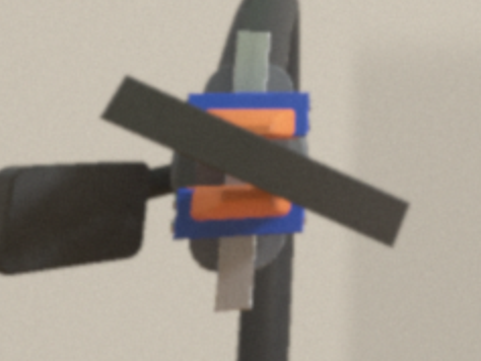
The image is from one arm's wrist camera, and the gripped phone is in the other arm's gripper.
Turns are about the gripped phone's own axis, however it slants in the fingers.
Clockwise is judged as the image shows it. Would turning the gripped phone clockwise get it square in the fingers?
No

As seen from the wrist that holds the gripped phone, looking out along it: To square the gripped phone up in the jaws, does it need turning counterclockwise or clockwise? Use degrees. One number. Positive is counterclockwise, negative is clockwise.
-24
